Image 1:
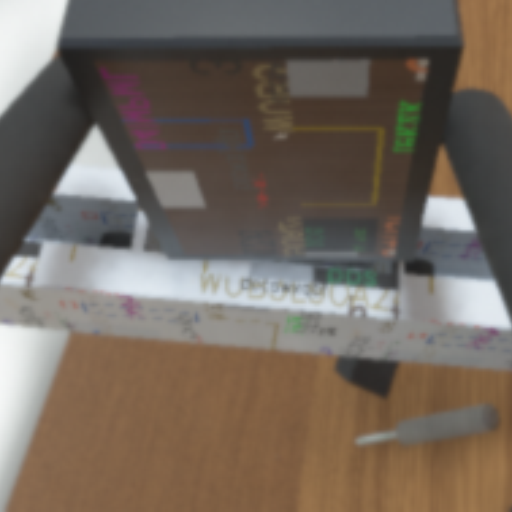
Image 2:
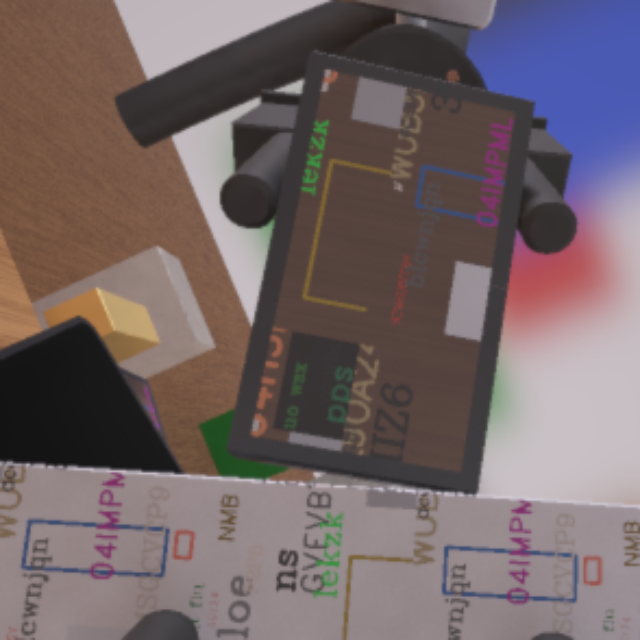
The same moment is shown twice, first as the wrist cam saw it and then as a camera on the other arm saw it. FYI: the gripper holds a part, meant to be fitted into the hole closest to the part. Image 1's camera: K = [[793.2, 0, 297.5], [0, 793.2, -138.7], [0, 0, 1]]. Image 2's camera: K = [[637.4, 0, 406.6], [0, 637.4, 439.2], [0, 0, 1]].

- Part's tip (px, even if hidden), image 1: (290, 240)
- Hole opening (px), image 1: (269, 237)
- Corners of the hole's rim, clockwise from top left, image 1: (151, 202), (391, 223), (392, 273), (142, 251)
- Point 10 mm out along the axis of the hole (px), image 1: (271, 223)
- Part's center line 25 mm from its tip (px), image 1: (285, 204)
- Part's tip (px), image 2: (352, 477)
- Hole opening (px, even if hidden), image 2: (373, 491)
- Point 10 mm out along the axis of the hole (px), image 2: (376, 448)
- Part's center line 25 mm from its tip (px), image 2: (371, 374)
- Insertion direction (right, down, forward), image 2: [-0.06, 0.99, -0.14]
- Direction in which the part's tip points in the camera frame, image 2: [-0.16, 0.97, -0.15]
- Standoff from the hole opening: 3 mm
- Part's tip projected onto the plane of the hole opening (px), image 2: (352, 489)
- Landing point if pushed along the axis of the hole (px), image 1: (289, 244)
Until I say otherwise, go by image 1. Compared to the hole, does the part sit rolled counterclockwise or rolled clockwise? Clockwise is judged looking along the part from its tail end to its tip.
Counterclockwise
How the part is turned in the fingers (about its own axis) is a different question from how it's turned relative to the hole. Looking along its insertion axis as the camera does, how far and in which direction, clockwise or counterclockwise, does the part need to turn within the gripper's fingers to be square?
It needs to turn 3° clockwise in the fingers.
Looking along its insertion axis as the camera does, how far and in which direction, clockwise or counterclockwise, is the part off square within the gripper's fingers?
It's 3° counterclockwise off square in the fingers.
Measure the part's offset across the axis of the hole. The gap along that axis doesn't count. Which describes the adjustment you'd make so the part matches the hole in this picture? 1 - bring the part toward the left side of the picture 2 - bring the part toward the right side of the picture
1
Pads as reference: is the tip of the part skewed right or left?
Right
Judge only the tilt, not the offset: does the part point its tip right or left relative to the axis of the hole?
Right
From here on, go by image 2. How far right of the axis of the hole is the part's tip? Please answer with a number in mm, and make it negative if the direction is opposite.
-5
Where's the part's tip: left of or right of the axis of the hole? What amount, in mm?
5 mm left
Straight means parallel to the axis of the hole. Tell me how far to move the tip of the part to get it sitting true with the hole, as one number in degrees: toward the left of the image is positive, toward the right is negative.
-6°
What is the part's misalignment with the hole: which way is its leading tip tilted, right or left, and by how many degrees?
Left, 6 degrees
